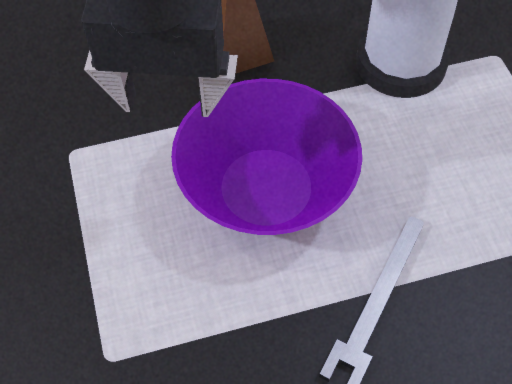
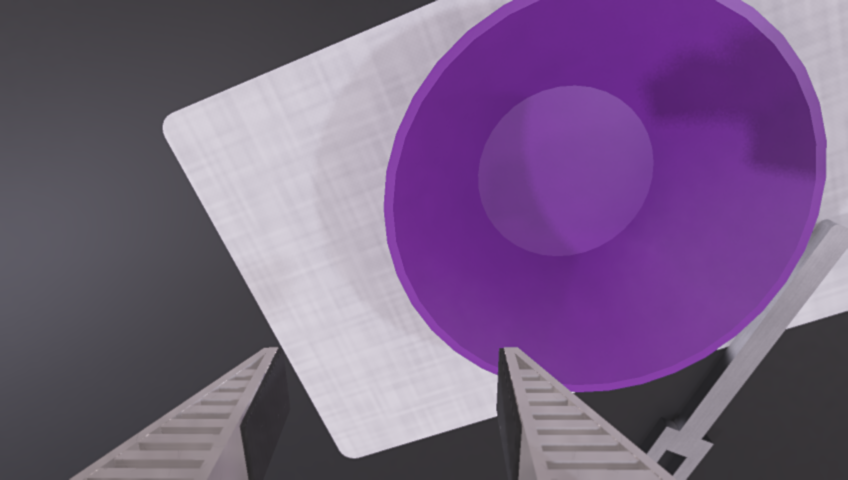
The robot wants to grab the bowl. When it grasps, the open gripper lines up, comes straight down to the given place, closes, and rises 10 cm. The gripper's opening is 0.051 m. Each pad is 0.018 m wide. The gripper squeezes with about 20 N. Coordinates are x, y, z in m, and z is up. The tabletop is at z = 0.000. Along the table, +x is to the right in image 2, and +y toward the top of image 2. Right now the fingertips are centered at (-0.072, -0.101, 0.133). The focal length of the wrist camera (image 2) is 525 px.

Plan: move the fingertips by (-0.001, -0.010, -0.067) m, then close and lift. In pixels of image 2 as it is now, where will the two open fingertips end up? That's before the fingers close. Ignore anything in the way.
(334, 291) and (472, 290)

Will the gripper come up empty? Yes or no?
Yes
